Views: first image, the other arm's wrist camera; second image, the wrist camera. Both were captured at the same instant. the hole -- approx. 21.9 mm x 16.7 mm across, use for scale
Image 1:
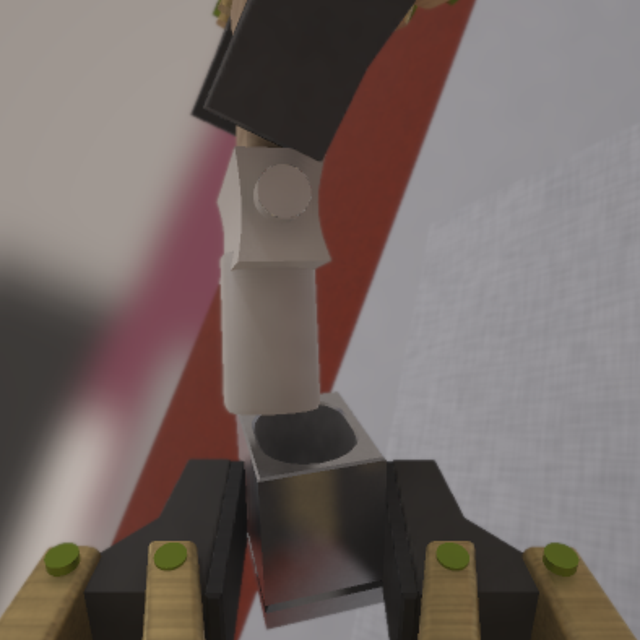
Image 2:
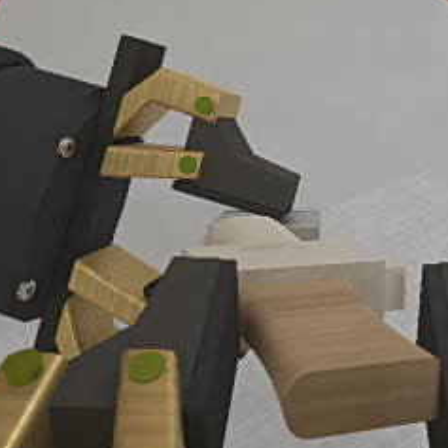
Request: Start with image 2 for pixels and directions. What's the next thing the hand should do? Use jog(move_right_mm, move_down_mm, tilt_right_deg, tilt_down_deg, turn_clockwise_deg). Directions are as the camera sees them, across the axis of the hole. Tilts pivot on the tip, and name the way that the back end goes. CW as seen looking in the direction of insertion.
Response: jog(3.4, 6.2, -20, -4, -1)
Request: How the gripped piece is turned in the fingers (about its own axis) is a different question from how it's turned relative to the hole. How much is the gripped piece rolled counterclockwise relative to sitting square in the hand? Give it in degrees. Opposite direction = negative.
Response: -1
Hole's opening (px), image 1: [303, 428]
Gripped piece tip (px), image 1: [271, 407]
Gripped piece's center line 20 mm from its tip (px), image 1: [267, 287]
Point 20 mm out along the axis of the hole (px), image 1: [300, 321]
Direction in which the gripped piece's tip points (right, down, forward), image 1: [0.04, 0.99, -0.10]
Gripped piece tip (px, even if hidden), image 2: [244, 248]
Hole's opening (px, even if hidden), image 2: [262, 270]
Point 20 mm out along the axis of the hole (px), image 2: [252, 291]
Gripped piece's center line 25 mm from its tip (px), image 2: [273, 282]
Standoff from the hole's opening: 6.8 mm
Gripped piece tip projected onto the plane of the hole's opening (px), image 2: [248, 243]
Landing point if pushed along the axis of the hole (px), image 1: [273, 444]
